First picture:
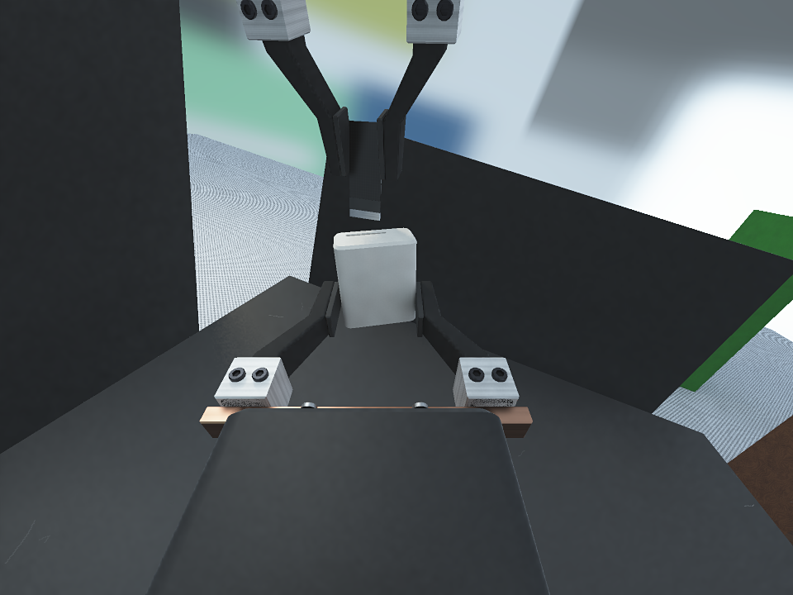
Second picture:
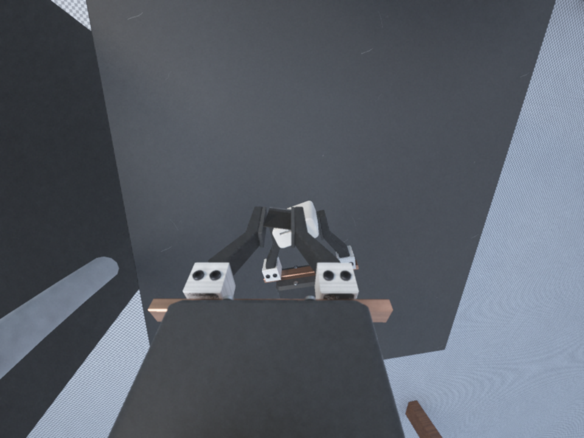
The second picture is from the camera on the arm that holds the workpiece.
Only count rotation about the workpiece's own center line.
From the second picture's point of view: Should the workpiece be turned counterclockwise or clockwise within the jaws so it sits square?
counterclockwise

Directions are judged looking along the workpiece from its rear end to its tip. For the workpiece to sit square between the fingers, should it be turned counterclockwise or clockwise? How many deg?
7° counterclockwise

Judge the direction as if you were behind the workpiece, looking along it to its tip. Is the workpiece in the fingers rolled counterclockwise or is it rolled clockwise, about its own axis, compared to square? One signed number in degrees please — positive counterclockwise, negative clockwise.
-7

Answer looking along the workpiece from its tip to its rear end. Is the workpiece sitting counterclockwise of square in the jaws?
yes

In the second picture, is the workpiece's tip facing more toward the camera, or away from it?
away
